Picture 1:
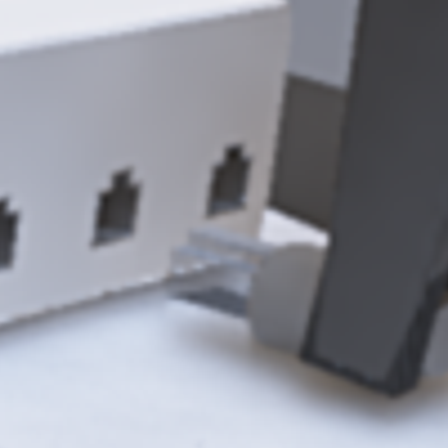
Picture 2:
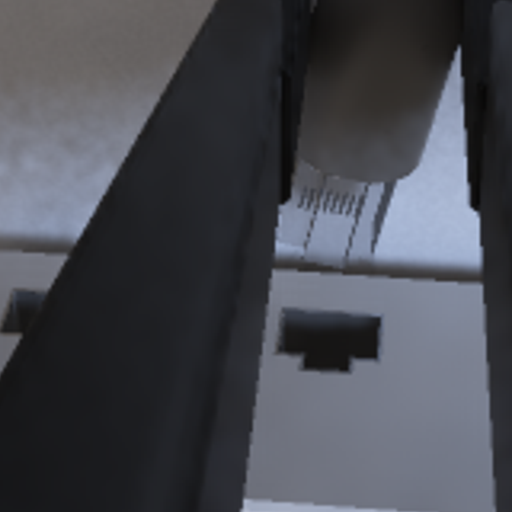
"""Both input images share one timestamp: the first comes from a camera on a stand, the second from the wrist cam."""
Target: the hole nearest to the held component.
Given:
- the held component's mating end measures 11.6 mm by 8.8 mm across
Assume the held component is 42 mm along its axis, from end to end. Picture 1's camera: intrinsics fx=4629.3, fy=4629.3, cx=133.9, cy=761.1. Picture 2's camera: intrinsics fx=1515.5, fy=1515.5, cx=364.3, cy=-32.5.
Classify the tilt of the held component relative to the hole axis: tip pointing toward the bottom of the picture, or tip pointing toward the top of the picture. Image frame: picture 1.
up

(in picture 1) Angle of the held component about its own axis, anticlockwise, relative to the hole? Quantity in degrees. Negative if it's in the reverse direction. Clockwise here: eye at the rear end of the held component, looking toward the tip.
2

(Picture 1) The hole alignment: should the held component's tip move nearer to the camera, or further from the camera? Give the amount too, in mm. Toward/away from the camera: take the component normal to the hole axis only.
nearer, 2.3 mm

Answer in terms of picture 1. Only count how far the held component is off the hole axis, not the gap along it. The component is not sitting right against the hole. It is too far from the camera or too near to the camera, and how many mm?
Too far from the camera, by 2.3 mm.

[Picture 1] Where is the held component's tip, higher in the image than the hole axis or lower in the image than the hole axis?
lower

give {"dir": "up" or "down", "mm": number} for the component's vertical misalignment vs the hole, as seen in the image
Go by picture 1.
{"dir": "down", "mm": 4.5}

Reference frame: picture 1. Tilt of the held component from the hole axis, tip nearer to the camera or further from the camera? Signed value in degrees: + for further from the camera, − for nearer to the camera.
11

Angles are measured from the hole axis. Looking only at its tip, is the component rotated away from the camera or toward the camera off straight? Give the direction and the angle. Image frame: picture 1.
Away from the camera, 11°
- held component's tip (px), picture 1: x=194, y=267
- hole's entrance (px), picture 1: x=116, y=214
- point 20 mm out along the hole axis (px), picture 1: x=247, y=245
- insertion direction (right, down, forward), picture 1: [-0.88, -0.26, 0.40]
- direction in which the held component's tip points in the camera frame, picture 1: [-0.77, -0.29, 0.57]
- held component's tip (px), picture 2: x=325, y=234
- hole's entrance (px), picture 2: x=330, y=334
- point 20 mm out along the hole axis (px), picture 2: x=332, y=212
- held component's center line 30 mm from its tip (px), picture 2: x=381, y=42
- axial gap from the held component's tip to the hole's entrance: 12.1 mm
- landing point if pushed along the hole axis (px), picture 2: x=324, y=305
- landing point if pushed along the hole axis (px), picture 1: x=115, y=248

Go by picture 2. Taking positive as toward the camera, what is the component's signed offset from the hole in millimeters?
-4.9 mm

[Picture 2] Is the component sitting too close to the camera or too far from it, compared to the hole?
Too far
